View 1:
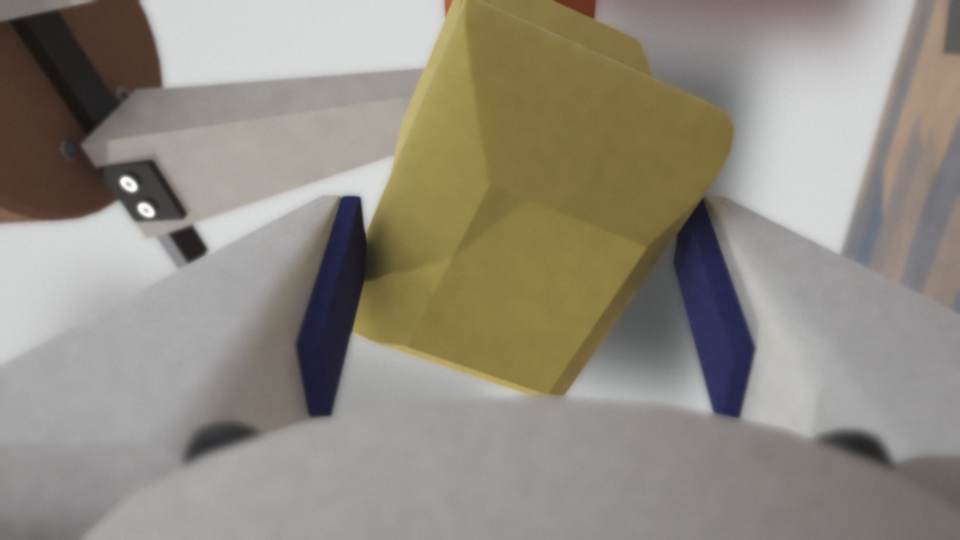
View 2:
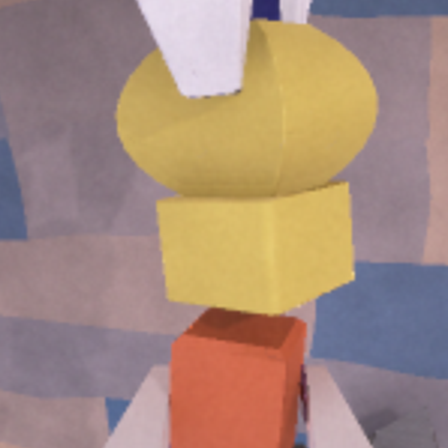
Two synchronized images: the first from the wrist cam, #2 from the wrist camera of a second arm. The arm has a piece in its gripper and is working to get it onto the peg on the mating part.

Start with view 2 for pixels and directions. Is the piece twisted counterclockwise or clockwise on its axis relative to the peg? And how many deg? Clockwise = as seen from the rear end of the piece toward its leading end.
clockwise, 24°
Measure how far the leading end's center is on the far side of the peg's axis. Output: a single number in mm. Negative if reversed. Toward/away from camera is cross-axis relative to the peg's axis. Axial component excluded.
-1
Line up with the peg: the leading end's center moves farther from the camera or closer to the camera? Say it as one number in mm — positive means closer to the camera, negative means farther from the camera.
-1
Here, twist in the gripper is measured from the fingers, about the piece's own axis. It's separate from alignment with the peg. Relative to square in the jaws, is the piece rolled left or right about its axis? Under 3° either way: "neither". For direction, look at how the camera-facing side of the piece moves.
left
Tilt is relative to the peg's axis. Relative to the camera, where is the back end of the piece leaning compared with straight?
Away from the camera
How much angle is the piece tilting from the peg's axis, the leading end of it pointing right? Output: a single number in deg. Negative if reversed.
+9
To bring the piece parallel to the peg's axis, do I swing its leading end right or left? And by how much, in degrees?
left, 9°
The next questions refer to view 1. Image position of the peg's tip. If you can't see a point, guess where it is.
(519, 39)
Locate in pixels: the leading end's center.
(518, 89)
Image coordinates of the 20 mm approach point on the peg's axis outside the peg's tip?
(519, 106)
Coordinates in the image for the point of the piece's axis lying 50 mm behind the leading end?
(520, 264)
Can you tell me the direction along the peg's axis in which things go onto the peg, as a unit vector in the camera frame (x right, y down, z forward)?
[0.04, -0.71, 0.70]
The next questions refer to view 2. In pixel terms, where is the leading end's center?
(262, 289)
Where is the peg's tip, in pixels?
(243, 325)
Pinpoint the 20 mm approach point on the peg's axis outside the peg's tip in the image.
(249, 240)
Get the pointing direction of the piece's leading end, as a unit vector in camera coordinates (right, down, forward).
[0.09, 0.96, 0.28]
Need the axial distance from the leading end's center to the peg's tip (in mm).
9 mm
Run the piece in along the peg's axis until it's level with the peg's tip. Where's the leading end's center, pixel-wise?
(259, 328)
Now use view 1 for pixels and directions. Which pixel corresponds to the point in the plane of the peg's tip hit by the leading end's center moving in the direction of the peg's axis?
(518, 59)
